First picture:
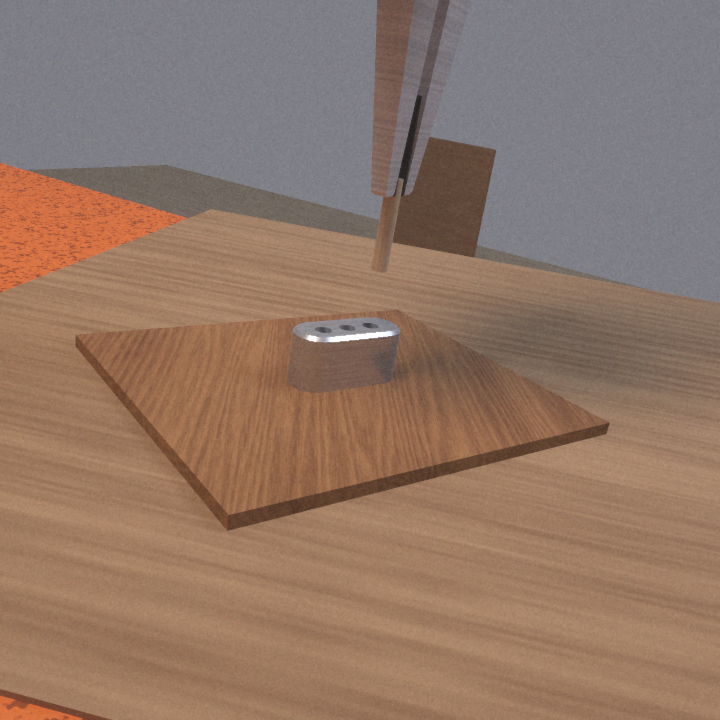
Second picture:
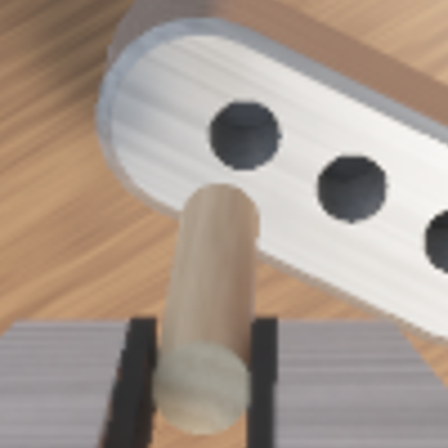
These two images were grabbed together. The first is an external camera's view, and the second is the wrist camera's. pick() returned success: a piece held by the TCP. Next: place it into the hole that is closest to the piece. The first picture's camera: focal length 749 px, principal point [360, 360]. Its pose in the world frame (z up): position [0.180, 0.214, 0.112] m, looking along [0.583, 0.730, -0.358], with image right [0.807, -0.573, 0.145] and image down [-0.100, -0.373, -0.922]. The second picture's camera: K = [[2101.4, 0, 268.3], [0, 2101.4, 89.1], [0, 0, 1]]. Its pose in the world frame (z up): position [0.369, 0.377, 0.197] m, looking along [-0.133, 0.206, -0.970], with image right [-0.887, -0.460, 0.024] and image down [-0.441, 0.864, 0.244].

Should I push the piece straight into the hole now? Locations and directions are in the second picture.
Not yet. Swing the piece's tail end 2° to the right, pivoting on its tip. Move the piece 2.2 mm to the right and 1.0 mm toward the viewer. Then slide it straight in.
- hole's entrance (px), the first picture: [370, 325]
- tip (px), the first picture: [379, 270]
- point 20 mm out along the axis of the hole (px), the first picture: [378, 273]
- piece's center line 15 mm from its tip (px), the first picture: [386, 229]
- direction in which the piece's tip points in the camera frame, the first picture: [-0.16, 0.93, 0.33]
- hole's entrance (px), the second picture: [244, 135]
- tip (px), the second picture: [219, 221]
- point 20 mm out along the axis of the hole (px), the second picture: [248, 205]
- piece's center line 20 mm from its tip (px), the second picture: [209, 313]
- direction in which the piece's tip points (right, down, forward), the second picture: [0.01, -0.24, 0.97]
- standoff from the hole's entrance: 20.6 mm
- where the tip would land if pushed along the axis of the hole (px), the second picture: [219, 147]
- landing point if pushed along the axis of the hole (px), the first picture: [370, 323]
